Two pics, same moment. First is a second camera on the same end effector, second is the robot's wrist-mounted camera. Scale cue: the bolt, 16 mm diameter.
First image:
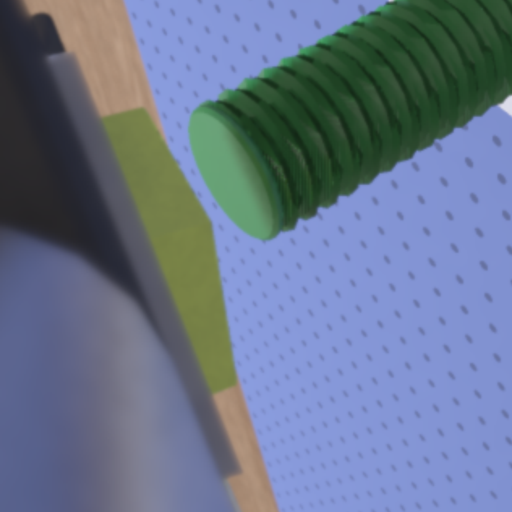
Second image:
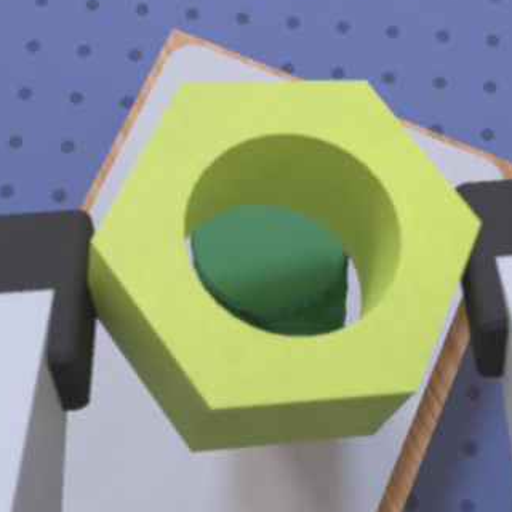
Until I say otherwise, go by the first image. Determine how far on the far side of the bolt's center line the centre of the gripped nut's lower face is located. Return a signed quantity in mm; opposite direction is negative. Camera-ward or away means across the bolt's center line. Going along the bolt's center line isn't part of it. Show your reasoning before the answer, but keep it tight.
The first image: leading end at [172, 259], bolt at [229, 176]
The second image: leading end at [266, 293], bolt at [269, 233]
Let g be the gap along the axis, d the offset away from the first image's camera, and s the offset downward in the first image
s ≈ 4.2 mm
In the first image it looks 8.3 mm out along the axis: 0.93 g + 0.36 d - 0.01 s = 8.3
In the second image it looks -5.0 mm out along the axis: 0.27 g + 0.89 d - 0.36 s = -5.0
Solving: g = 11.9 mm, d = -7.5 mm
Answer: -7.5

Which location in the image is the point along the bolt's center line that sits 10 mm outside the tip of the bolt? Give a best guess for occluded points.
[146, 223]

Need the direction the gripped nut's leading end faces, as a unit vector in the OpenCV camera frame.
[0.94, -0.25, 0.24]

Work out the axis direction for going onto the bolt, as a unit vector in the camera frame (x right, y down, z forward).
[0.84, -0.47, 0.27]

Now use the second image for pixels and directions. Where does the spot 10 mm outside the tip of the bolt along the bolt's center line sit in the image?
[264, 203]

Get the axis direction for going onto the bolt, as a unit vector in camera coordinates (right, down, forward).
[-0.03, 0.31, 0.95]

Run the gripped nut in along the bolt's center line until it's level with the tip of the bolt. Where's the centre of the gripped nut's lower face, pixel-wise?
[272, 321]

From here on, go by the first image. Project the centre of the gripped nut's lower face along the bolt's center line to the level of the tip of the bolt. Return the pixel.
[275, 199]
